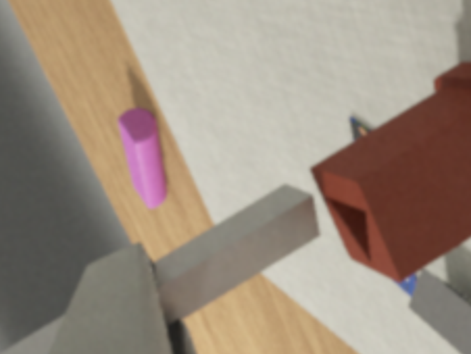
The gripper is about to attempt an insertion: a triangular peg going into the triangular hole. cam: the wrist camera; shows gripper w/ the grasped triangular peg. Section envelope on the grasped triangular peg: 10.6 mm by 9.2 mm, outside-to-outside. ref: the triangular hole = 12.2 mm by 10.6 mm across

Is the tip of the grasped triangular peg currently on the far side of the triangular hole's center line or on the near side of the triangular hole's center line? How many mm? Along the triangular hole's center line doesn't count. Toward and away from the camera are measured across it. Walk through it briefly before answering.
Tip at [306, 204], triangular hole at [353, 223]
Gap along the axis ≈ 2.2 mm
Pushed straight in, it lands at [317, 197]
Its miss has a component of 16.1 px to the far side
Scale that way ≈ 2.07 px/mm
Offset = 16.1 / 2.07 = 7.8 mm
Answer: 7.8 mm to the far side
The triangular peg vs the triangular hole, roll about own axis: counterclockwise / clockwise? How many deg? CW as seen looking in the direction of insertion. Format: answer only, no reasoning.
0°
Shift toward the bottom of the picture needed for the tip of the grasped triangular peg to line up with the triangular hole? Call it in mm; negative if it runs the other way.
+6.4
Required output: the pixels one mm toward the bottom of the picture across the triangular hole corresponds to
6.6
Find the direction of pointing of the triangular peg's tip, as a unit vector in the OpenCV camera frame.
[0.85, -0.51, 0.12]
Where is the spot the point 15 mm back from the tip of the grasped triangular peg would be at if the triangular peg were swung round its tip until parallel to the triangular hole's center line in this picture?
[228, 251]
